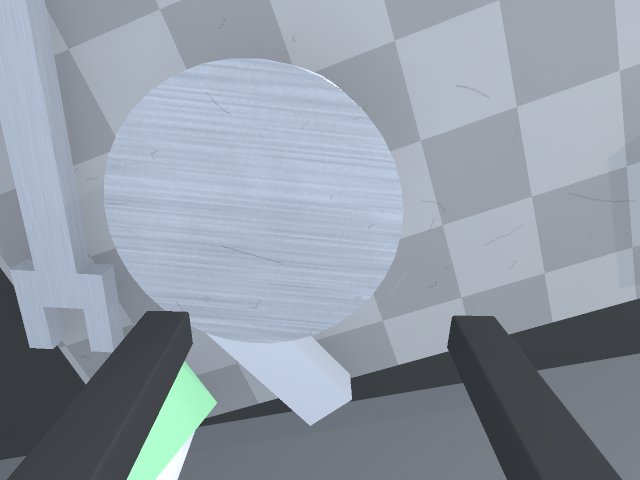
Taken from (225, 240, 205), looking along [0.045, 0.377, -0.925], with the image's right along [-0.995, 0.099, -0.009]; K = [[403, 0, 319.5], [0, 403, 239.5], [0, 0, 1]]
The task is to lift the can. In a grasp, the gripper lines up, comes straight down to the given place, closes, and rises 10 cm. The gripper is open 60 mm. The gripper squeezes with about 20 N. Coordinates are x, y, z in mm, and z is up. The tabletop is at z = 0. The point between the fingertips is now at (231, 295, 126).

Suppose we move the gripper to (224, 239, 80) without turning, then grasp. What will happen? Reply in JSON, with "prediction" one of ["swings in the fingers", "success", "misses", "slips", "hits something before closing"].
{"prediction": "hits something before closing"}

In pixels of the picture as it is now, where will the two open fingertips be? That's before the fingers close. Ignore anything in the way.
(218, 67) and (428, 70)

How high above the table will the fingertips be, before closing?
80 mm

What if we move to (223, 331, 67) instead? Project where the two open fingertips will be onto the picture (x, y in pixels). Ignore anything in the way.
(273, 316) and (423, 318)

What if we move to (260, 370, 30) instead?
(222, 346) and (336, 347)

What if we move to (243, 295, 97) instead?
(178, 275) and (378, 278)

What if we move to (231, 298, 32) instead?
(255, 213) and (388, 215)
